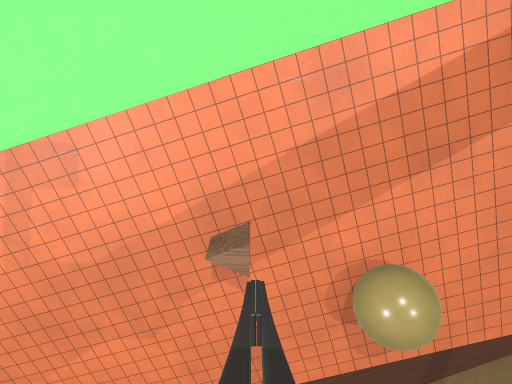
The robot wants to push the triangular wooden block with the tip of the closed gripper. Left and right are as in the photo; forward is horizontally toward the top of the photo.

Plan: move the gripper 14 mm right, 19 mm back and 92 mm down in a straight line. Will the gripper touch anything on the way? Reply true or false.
false
